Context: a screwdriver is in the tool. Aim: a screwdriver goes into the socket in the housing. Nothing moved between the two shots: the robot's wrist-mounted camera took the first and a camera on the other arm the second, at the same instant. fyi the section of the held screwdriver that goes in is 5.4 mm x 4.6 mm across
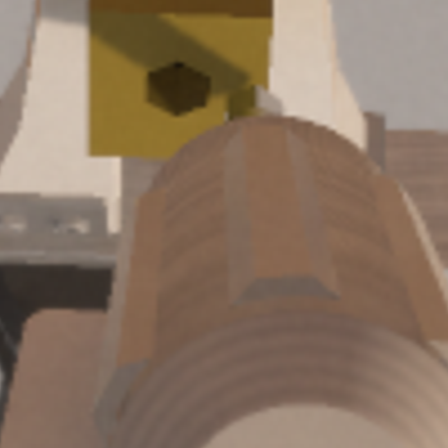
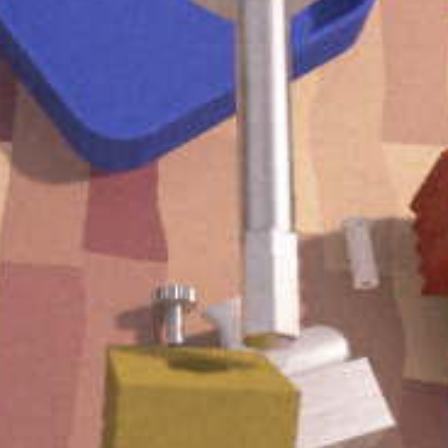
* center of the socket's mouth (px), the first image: (177, 89)
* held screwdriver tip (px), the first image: (253, 114)
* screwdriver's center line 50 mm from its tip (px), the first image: (275, 297)
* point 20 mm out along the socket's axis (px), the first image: (169, 260)
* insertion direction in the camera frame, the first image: [0.05, -0.68, 0.73]
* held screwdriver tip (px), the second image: (269, 343)
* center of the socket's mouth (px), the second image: (196, 366)
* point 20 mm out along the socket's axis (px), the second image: (215, 137)
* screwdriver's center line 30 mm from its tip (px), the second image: (262, 50)
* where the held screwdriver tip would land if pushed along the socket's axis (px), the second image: (267, 370)
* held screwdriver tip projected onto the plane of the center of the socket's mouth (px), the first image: (253, 95)
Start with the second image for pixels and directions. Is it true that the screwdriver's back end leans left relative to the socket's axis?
yes
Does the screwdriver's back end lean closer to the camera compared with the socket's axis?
no
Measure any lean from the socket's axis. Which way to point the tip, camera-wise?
Away from the camera.
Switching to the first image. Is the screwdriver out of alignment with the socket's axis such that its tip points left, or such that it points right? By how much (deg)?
left, 0.6°
